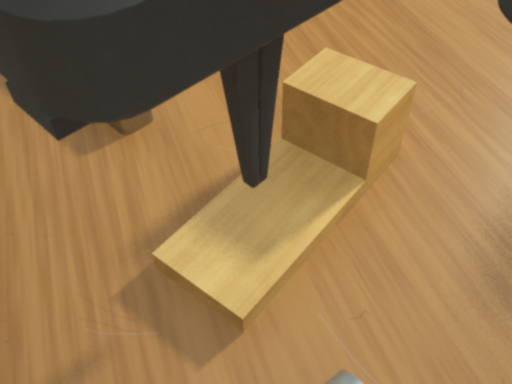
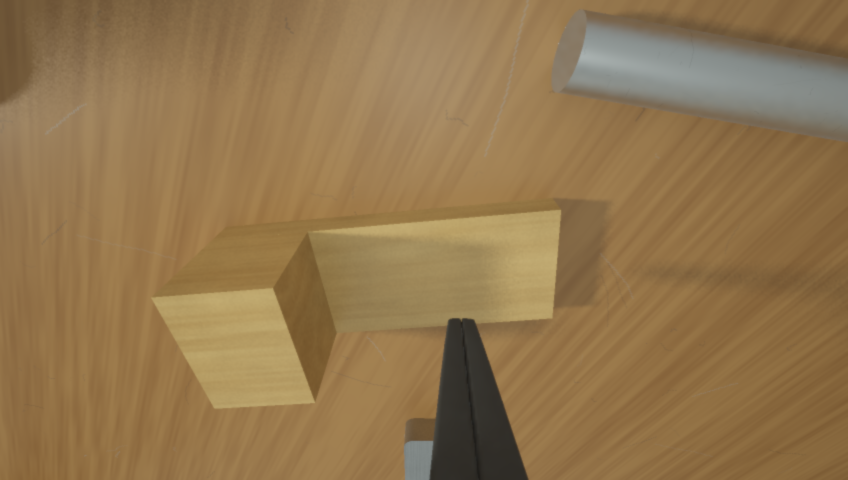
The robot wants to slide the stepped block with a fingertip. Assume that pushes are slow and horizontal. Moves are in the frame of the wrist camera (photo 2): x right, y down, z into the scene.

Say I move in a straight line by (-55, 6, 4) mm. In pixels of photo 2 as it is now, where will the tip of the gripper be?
(281, 340)

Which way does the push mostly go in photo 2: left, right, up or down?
left

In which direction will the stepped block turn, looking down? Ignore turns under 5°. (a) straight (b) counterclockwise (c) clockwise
a
